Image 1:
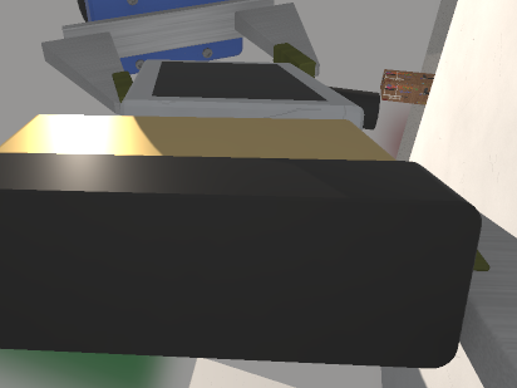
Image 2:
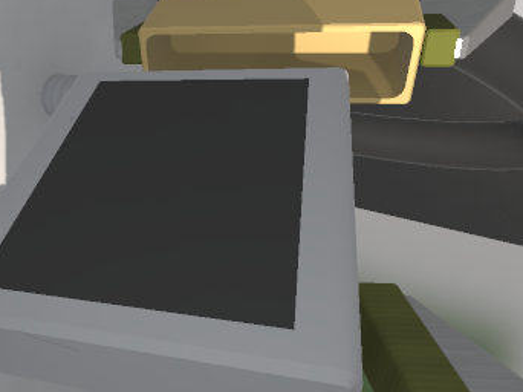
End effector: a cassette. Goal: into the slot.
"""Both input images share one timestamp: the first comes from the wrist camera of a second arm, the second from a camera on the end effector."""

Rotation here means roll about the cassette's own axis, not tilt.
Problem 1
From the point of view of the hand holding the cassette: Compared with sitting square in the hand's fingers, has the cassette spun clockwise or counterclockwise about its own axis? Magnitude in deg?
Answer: counterclockwise, 9°
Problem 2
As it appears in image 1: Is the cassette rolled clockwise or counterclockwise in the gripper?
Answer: clockwise
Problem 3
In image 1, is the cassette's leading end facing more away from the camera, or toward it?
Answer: toward
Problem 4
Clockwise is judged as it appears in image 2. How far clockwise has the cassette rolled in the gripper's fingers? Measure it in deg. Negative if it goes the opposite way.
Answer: -9
